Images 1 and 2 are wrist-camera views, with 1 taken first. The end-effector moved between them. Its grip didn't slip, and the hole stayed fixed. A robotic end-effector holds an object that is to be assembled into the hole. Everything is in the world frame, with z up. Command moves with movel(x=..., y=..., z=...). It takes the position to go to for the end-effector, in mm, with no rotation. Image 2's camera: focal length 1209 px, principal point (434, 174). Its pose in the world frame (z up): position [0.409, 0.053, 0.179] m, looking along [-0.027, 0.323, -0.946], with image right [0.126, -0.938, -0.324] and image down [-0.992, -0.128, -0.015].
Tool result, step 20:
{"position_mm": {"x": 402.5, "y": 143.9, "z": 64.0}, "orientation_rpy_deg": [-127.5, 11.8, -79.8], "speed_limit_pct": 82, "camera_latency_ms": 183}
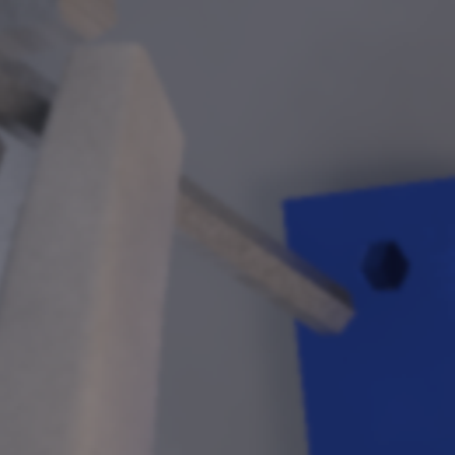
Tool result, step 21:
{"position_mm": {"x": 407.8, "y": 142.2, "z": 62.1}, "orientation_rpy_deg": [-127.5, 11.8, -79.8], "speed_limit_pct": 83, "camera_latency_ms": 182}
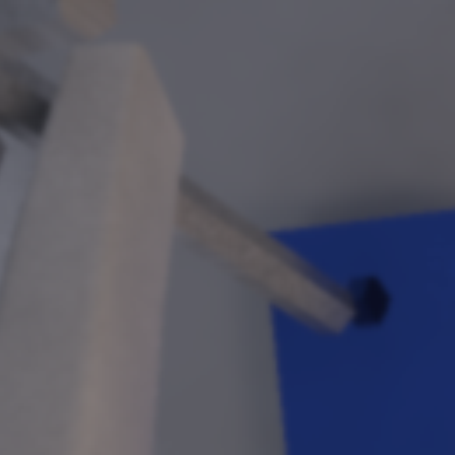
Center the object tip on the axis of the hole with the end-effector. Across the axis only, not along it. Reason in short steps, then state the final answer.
Now at {"x": 407.8, "y": 142.2, "z": 62.1}
Move by {"x": 2.1, "y": -2.9, "z": 0.0}
x: 407.8 + 2.1 = 409.9
y: 142.2 - 2.9 = 139.3
z: 62.1 + 0.0 = 62.1
=> movel(x=409.9, y=139.3, z=62.1)
